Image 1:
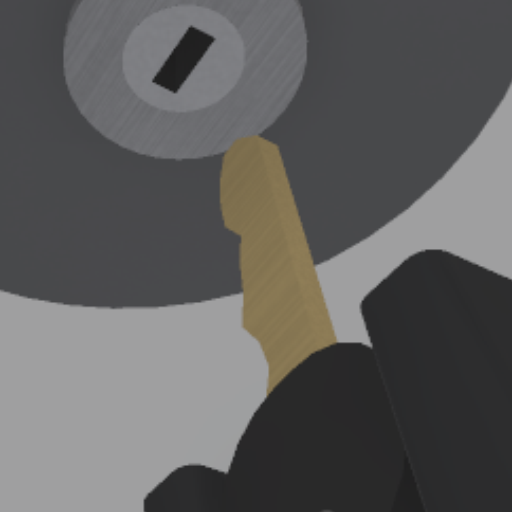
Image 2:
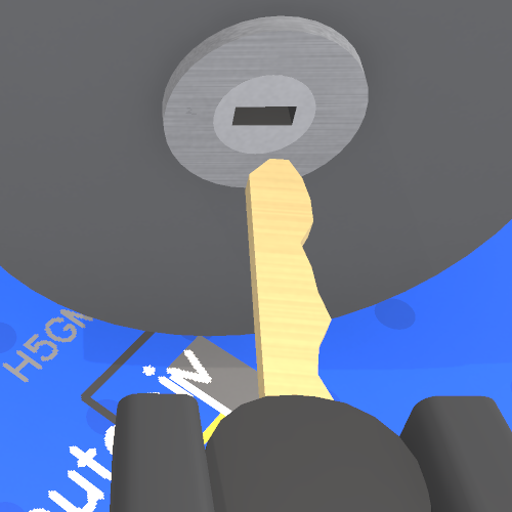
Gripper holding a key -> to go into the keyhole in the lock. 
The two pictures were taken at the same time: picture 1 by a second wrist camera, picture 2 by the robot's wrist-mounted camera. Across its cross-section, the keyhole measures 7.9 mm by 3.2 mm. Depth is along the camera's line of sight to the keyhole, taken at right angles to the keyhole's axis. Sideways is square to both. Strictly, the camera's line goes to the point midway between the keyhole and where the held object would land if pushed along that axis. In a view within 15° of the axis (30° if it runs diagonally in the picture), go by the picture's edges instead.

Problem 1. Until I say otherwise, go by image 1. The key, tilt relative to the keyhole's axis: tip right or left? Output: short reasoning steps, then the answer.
Tip at (240, 152)
30 mm back along its center line: (291, 354)
If it were straight, that would be at (260, 366)
The difference has a component of 31.6 px right
At about 13.14 px/mm, that's 31.6 / 13.14 = 2.4 mm
Its rear end leans asin(2.4 / 30) = 5° that way, so its tip points left
=> Left
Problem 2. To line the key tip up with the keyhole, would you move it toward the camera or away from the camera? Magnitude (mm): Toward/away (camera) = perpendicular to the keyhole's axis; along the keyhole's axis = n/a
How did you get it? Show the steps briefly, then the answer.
Image 1: tip at (240, 152), keyhole at (183, 60)
Image 2: tip at (277, 167), keyhole at (263, 116)
Let g be the gap along the axis, d the offset away from image 1's camera, and s the offset to the right in image 1
s ≈ 5.2 mm
In image 1 it looks 9.3 mm out along the axis: 0.5 g + 0.87 d - 0.04 s = 9.3
In image 2 it looks 6.1 mm out along the axis: 0.66 g - 0.23 d - 0.71 s = 6.1
Solving: g = 15.5 mm, d = 2.0 mm
=> Toward, 2.0 mm
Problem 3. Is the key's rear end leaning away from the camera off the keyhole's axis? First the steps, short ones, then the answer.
If it were straight, the key would be seen about 35° from end-on
It's seen about 33° from end-on
Its rear end leans 35 - 33 = 2° toward the camera, so its tip points away from the camera
=> No
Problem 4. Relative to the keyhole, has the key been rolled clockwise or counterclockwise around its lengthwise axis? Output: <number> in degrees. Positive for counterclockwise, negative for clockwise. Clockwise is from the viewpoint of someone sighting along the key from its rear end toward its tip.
-2
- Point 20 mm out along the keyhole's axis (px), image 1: (186, 165)
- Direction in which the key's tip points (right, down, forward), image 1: [0.05, -0.62, 0.78]
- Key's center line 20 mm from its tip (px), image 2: (290, 295)
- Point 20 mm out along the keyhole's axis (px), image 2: (285, 227)
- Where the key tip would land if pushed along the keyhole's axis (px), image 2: (260, 82)
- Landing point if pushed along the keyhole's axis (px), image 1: (232, 71)
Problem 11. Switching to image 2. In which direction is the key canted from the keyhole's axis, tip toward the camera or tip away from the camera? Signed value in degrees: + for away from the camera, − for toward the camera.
4
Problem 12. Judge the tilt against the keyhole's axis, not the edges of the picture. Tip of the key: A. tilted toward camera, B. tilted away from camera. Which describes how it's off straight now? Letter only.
B
